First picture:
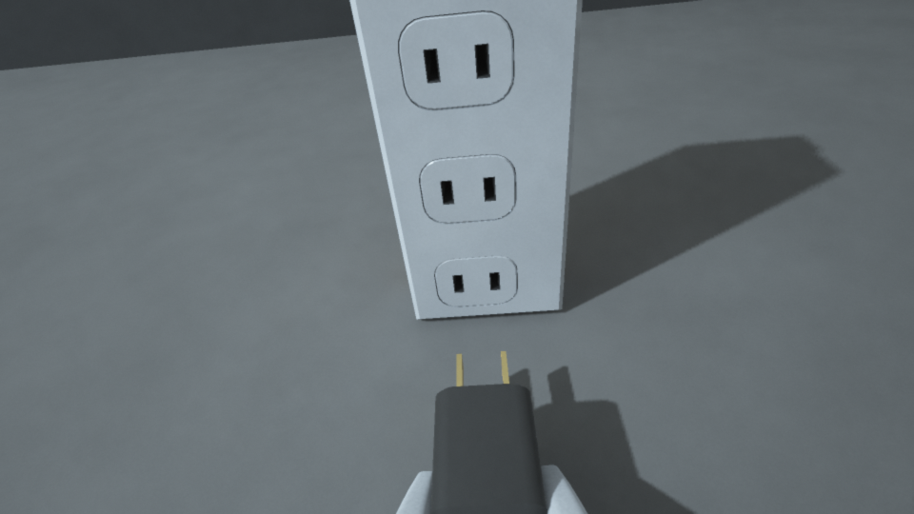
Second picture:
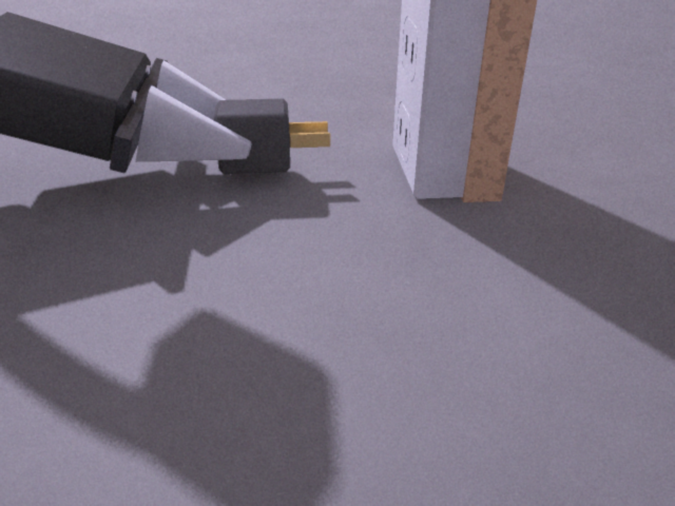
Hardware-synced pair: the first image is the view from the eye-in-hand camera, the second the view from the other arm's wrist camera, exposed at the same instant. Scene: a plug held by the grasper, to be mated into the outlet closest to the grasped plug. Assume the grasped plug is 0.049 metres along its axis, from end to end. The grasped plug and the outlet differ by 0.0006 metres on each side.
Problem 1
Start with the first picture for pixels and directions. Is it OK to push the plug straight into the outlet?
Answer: Yes. It's lined up and straight, so guide it straight in.

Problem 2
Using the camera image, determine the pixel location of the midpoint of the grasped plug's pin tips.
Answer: [481, 358]

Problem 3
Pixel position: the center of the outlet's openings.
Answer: [476, 282]

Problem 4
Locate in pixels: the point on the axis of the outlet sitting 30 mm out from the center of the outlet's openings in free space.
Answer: [480, 349]

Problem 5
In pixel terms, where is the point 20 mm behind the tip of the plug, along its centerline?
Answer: [485, 419]

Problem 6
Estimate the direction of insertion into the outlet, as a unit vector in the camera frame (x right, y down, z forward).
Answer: [0.00, -0.63, 0.78]

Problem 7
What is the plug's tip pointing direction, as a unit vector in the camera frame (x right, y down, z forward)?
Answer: [0.00, -0.63, 0.78]

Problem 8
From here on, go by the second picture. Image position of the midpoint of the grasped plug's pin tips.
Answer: [329, 133]

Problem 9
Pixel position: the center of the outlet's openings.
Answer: [403, 132]

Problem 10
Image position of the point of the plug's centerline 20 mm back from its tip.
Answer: [284, 135]

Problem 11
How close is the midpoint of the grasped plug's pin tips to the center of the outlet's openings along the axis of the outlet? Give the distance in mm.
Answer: 33.6 mm

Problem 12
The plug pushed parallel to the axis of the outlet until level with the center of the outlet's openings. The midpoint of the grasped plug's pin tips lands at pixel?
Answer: [403, 131]

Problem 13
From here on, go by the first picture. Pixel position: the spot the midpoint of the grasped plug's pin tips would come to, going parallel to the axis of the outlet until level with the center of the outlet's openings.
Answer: [477, 281]
